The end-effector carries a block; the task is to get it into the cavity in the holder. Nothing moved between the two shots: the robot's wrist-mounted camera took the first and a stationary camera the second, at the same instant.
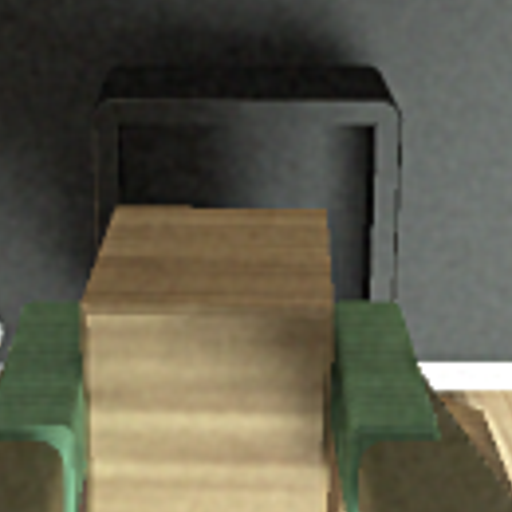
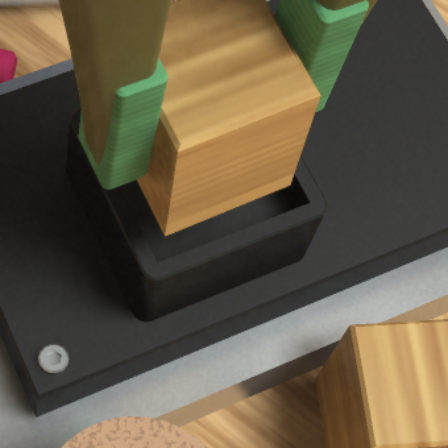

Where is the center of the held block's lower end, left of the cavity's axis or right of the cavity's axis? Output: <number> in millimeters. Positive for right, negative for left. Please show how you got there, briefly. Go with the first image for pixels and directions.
Leading end at (221, 304), cavity at (246, 248)
Gap along the axis ≈ 10.7 mm
Pushed straight in, it lands at (220, 274)
Its miss has a component of 26.6 px left
Scale that way ≈ 8.37 px/mm
Offset = 26.6 / 8.37 = 3.2 mm
Final answer: -3.2
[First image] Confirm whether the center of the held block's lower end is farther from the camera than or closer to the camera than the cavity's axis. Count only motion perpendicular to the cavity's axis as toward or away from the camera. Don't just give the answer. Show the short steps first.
The first image: leading end at (221, 304), cavity at (246, 248)
The second image: leading end at (197, 154), cavity at (197, 161)
Let g be the gap along the axis, d the offset away from the first image's camera, and s the offset to the right in the first image
s ≈ -3.2 mm
In the first image it looks 6.2 mm out along the axis: 0.3 g + 0.95 d + 0.03 s = 6.2
In the second image it looks 1.1 mm out along the axis: 0.47 g - 0.66 d + 0.59 s = 1.1
Solving: g = 10.9 mm, d = 3.2 mm
Final answer: Farther
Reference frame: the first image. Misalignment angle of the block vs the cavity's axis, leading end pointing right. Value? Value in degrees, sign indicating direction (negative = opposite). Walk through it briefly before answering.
Leading end at (221, 304)
30 mm back along its center line: (207, 411)
If it were straight, that would be at (222, 410)
The difference has a component of 15.3 px left
At about 10.46 px/mm, that's 15.3 / 10.46 = 1.5 mm
Its tail end leans asin(1.5 / 30) = 3° that way, so its leading end points right
Final answer: 3
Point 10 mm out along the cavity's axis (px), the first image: (248, 275)
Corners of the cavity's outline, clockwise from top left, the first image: (117, 124), (377, 124), (367, 365), (122, 365)
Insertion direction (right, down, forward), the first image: [0.01, -0.36, 0.93]
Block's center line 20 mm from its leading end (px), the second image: (207, 99)
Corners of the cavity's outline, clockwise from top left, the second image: (86, 120), (235, 67), (310, 202), (157, 263)
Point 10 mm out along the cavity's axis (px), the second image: (204, 134)
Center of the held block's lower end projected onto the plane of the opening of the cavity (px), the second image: (190, 182)
